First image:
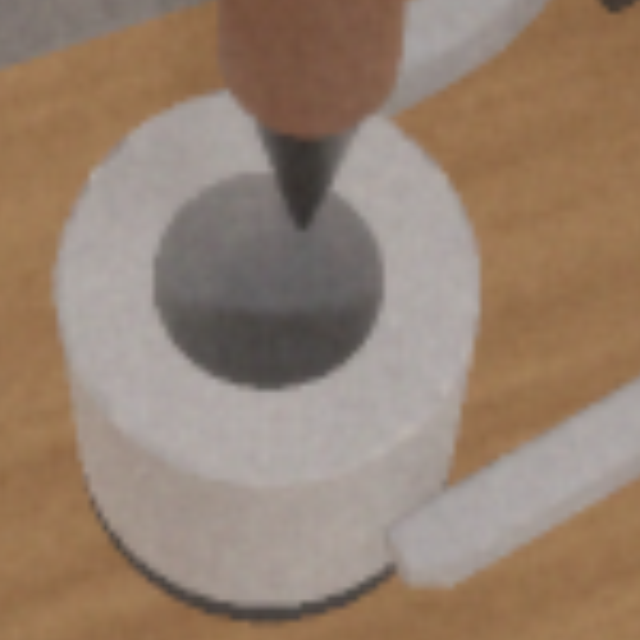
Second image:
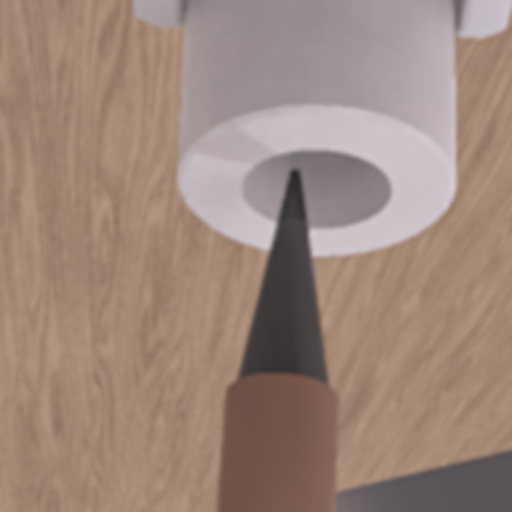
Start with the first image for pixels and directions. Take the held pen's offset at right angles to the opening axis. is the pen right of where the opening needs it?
yes
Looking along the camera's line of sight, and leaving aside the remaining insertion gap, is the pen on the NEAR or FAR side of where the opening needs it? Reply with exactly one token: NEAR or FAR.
FAR
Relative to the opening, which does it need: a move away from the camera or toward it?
toward
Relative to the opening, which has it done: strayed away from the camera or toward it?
away
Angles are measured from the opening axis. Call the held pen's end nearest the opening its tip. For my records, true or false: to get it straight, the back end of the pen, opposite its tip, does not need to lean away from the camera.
True
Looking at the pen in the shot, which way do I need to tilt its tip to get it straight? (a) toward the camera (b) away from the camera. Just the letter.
b
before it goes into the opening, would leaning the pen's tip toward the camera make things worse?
yes
